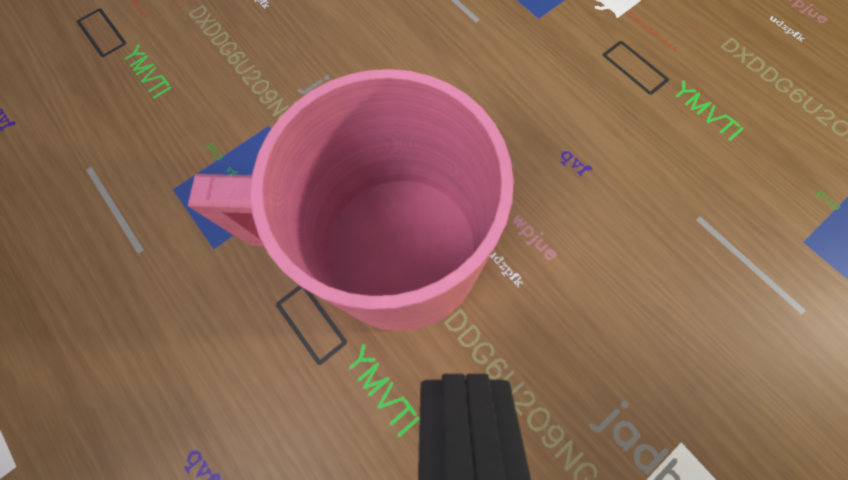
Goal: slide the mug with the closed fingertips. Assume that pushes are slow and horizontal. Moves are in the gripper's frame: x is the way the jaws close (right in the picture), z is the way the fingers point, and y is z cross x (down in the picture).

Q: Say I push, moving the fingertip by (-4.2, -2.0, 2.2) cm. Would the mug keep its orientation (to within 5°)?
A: No

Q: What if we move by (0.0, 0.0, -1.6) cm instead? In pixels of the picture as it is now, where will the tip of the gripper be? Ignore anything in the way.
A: (468, 443)

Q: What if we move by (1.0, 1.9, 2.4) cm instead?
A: (483, 373)

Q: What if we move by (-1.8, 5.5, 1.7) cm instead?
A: (411, 447)

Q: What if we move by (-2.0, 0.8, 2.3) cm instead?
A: (403, 355)

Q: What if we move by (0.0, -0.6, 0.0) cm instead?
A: (464, 379)

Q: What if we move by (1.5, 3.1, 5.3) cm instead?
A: (484, 341)

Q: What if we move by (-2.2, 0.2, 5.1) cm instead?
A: (401, 293)
